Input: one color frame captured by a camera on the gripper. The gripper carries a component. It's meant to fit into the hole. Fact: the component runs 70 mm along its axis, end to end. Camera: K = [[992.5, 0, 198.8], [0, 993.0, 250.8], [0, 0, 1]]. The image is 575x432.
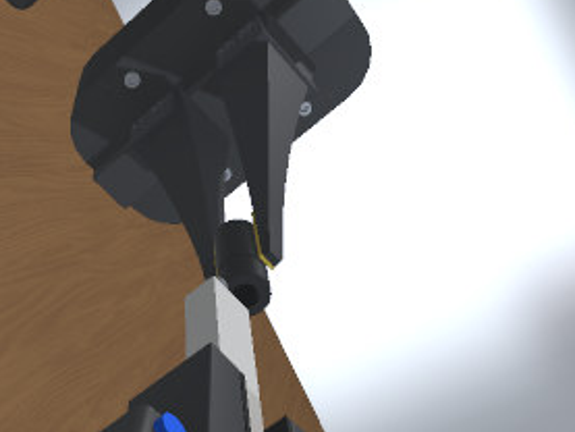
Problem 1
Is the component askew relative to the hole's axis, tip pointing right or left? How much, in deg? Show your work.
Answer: Tip at [215, 287]
20 mm back along its center line: [219, 342]
If it were straight, that would be at [220, 341]
The difference has a component of 0.8 px left
At about 5.42 px/mm, that's 0.8 / 5.42 = 0.1 mm
Its back end leans asin(0.1 / 20) = 0° that way
Final answer: 0 degrees

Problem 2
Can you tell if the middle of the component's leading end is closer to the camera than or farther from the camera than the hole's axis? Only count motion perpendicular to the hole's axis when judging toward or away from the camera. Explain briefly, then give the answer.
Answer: Tip at [215, 287], hole at [245, 296]
Gap along the axis ≈ 0.2 mm
Pushed straight in, it lands at [215, 286]
Its miss has a component of 13.0 px closer to the camera
Scale that way ≈ 4.24 px/mm
Offset = 13.0 / 4.24 = 3.1 mm
Final answer: closer

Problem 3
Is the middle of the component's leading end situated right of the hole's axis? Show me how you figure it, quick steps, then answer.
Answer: Tip at [215, 287], hole at [245, 296]
Gap along the axis ≈ 0.2 mm
Pushed straight in, it lands at [215, 286]
Its miss has a component of 28.9 px left
Scale that way ≈ 4.93 px/mm
Offset = 28.9 / 4.93 = 5.9 mm
Final answer: no

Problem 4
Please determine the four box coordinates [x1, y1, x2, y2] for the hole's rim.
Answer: [231, 283, 259, 308]
